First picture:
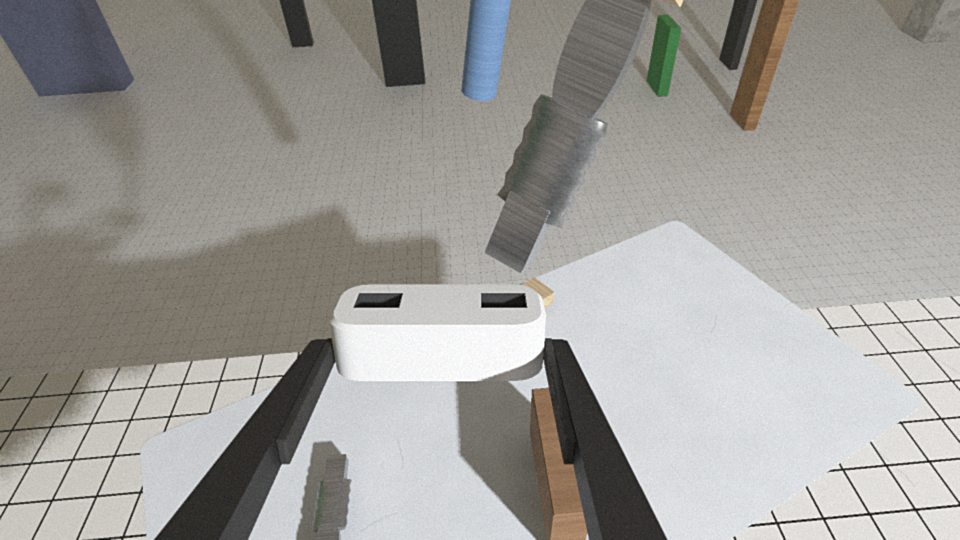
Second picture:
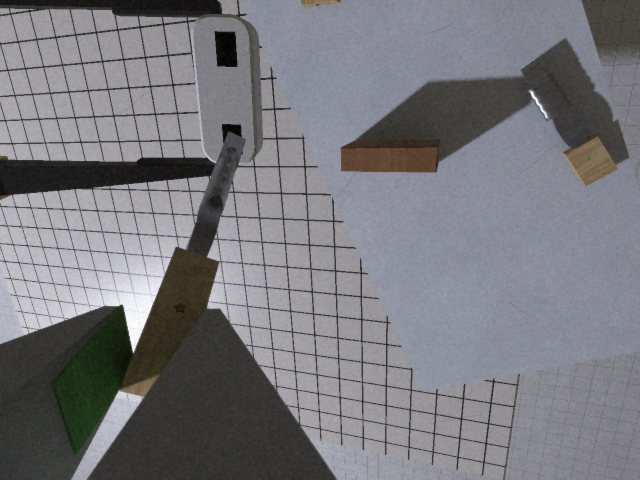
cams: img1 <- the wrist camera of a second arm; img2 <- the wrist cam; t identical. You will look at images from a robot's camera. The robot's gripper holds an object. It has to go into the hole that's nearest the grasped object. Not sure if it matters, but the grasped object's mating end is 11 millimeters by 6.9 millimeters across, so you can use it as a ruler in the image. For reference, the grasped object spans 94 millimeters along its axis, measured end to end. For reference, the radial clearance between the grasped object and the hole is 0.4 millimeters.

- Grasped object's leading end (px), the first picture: [507, 260]
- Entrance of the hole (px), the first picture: [503, 300]
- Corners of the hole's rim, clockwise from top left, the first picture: [481, 293], [525, 293], [527, 307], [481, 307]
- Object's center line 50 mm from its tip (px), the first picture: [592, 65]
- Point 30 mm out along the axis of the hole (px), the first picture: [506, 189]
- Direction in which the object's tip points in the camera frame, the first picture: [-0.35, 0.84, 0.42]
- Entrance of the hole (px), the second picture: [232, 139]
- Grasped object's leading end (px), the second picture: [232, 146]
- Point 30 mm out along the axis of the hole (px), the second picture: [212, 153]
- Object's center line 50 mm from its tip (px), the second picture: [201, 236]
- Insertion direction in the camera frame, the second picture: [0.03, -0.40, 0.92]
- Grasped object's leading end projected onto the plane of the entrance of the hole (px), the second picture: [238, 141]
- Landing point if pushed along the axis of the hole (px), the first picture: [506, 295]
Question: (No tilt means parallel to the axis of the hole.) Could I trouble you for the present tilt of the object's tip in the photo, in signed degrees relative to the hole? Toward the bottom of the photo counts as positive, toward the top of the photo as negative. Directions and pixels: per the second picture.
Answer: -20°
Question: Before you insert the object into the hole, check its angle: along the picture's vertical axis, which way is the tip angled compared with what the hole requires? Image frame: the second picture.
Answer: Up
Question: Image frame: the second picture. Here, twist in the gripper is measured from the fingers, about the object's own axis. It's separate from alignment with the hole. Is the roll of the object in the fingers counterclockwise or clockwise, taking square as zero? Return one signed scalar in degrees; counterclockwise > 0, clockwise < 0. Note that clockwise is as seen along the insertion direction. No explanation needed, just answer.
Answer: -27
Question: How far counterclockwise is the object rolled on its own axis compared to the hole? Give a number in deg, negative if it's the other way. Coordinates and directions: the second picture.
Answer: -27
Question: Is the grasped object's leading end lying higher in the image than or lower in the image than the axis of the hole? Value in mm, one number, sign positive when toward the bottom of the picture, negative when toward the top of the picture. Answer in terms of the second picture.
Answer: 0.9
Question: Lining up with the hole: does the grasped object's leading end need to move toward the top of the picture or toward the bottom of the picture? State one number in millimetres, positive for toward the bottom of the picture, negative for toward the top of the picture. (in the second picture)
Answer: -0.9
